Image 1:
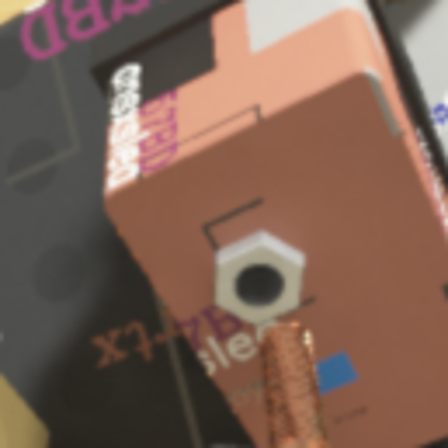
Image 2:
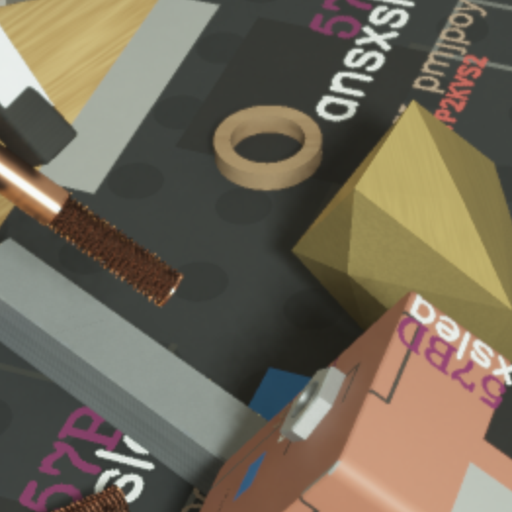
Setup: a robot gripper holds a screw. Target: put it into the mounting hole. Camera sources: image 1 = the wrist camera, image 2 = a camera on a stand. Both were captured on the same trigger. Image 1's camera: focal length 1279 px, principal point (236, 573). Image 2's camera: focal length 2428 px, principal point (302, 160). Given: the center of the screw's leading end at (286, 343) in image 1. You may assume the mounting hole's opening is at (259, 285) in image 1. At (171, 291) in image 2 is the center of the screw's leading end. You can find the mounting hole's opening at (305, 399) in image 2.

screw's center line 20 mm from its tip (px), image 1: (296, 429)
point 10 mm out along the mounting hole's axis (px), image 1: (262, 318)
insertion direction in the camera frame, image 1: [-0.05, -0.72, 0.70]
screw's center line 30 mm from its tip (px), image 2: (42, 198)
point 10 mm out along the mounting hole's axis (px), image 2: (264, 369)
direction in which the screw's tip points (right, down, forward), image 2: [0.80, 0.58, 0.14]
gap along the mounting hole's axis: 35.7 mm
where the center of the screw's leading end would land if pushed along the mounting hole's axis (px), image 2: (322, 398)
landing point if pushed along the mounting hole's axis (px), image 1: (270, 217)
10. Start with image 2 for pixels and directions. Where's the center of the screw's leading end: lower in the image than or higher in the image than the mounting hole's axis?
higher
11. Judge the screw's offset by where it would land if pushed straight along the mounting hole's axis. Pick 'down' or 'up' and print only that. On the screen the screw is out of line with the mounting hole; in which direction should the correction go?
down
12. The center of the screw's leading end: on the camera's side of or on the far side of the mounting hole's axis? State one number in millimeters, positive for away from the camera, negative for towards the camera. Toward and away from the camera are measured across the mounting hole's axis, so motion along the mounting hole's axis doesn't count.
-13.2
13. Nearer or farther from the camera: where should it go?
farther
